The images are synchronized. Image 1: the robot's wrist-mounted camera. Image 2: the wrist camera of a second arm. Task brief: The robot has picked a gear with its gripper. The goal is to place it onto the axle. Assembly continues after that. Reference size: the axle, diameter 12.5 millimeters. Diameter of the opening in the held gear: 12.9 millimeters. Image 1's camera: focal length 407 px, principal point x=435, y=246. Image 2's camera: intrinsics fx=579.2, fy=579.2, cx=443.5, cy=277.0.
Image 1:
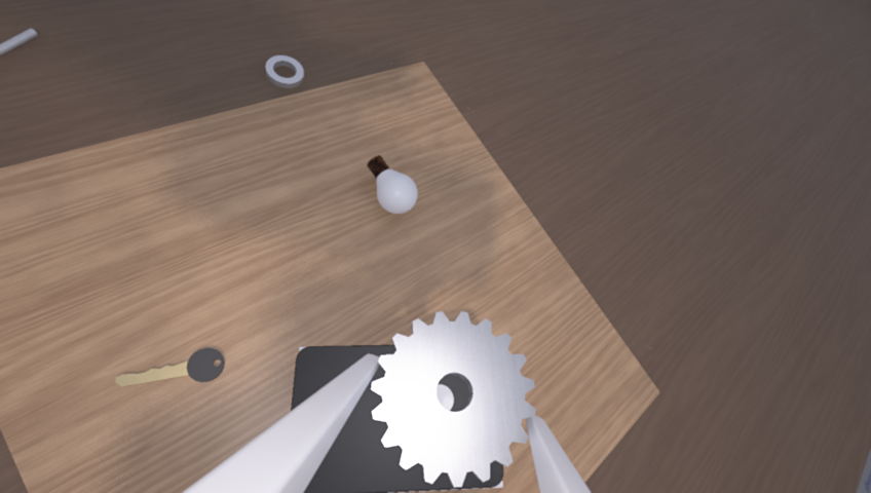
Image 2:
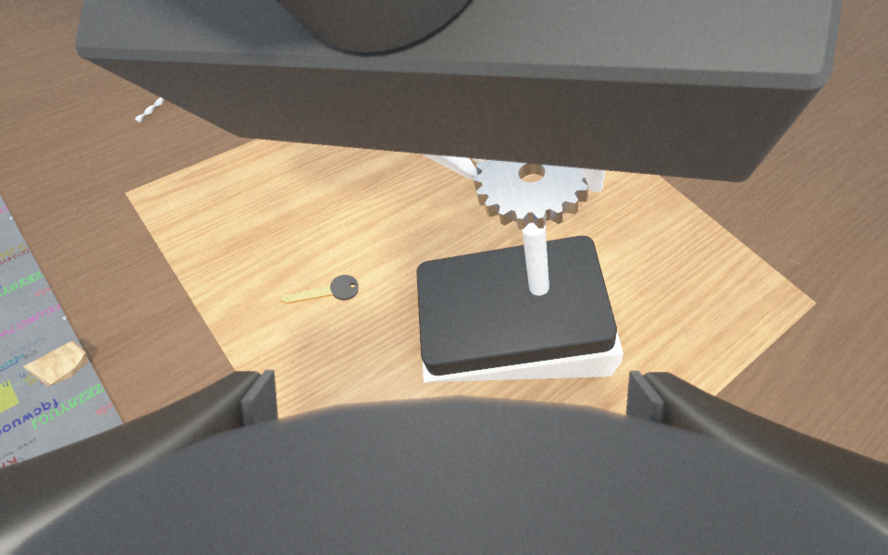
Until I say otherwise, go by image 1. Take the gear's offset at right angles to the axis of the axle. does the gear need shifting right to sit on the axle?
no

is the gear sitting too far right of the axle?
yes
